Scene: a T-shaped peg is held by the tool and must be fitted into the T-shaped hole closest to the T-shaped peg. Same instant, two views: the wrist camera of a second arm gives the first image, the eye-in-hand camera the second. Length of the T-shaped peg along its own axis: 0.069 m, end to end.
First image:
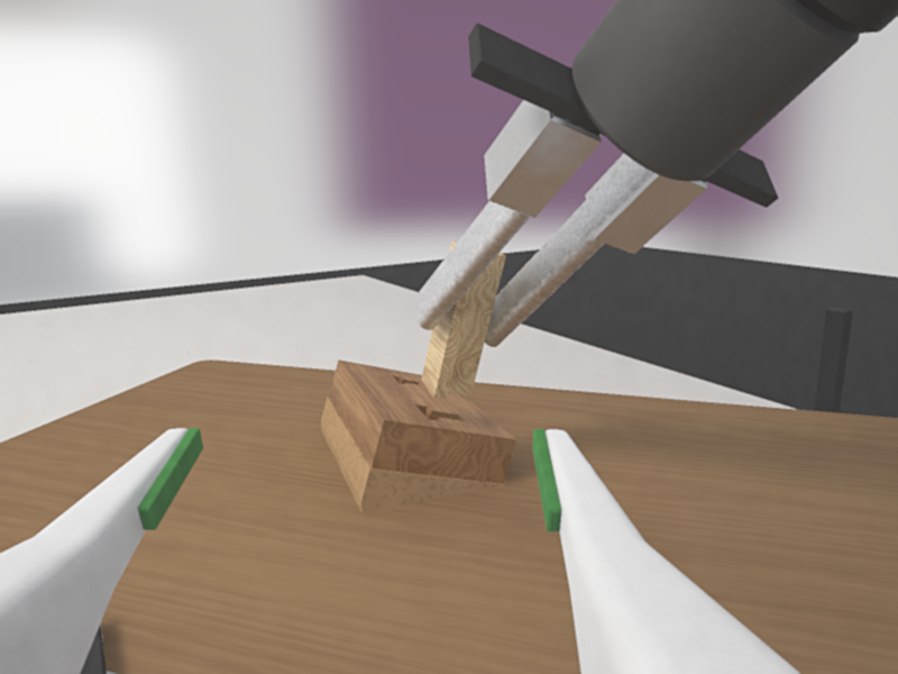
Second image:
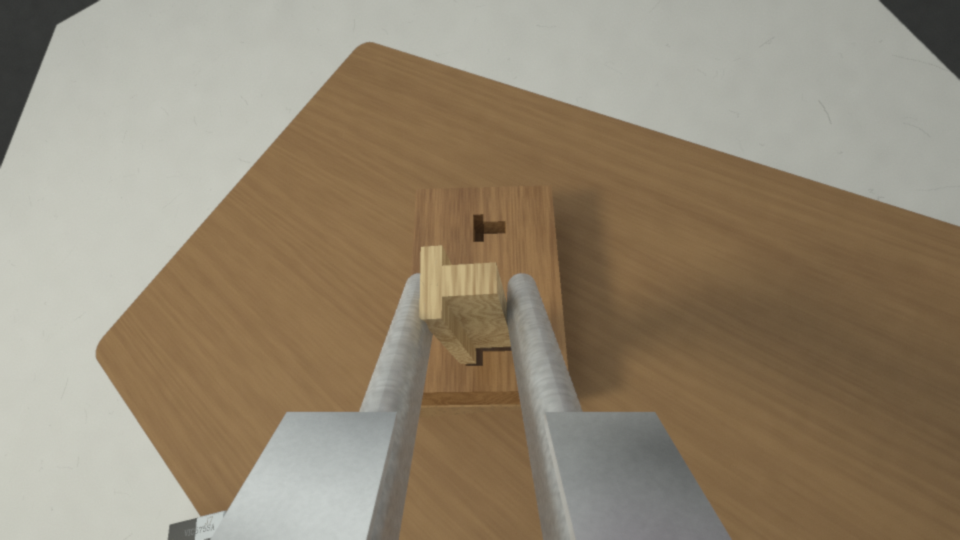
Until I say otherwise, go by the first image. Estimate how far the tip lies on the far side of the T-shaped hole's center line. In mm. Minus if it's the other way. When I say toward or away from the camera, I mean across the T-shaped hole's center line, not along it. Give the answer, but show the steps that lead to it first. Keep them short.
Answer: The first image: tip at (448, 389), T-shaped hole at (442, 414)
The second image: tip at (486, 336), T-shaped hole at (491, 340)
Let g be the gap along the axis, d the offset away from the first image's camera, and s the offset to the right in the first image
s ≈ -0.5 mm
In the first image it looks 12.3 mm out along the axis: 0.97 g + 0.25 d = 12.3
In the second image it looks 1.5 mm out along the axis: 0.34 g + 0.85 d - 0.4 s = 1.5
Solving: g = 13.7 mm, d = -3.9 mm
So: -3.9
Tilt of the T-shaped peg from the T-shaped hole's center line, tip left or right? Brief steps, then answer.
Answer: Tip at (448, 389)
50 mm back along its center line: (471, 289)
If it were straight, that would be at (475, 288)
The difference has a component of 3.7 px left
At about 2.17 px/mm, that's 3.7 / 2.17 = 1.7 mm
Its back end leans asin(1.7 / 50) = 2° that way, so its tip points right
So: right
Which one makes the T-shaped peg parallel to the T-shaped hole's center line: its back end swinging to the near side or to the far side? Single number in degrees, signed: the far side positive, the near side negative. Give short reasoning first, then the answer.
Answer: If it were straight, the T-shaped peg would be seen about 78° from end-on
It's seen about 69° from end-on
Its back end leans 78 - 69 = 9° to the near side, so its tip points to the far side
So: 9
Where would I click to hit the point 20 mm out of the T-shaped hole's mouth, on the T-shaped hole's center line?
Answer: (452, 375)
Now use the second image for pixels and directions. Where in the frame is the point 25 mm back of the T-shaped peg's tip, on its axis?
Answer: (478, 320)
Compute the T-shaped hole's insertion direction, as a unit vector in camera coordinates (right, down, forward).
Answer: [0.05, 0.46, 0.89]
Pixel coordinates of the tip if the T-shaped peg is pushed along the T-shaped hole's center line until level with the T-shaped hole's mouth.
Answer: (487, 347)
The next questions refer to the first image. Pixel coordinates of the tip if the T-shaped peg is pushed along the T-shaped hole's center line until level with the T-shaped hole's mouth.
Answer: (440, 416)
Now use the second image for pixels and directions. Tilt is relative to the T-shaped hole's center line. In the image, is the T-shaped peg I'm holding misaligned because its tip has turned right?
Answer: Yes
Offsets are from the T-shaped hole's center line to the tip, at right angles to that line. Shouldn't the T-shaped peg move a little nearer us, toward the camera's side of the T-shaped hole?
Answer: No
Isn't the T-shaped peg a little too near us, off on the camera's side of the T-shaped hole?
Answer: Yes
